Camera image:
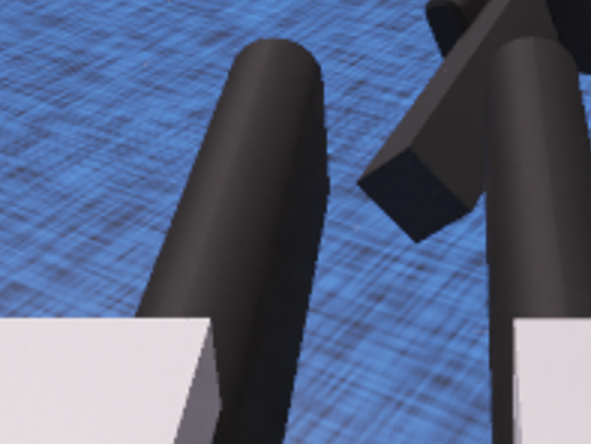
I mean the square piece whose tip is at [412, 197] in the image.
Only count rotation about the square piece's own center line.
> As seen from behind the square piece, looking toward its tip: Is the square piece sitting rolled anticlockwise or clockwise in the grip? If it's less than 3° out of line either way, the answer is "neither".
Clockwise
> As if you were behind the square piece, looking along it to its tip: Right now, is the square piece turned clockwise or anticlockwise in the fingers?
Clockwise
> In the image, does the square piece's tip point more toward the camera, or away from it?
Toward
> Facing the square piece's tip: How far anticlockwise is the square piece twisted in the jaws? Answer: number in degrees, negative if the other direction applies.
27
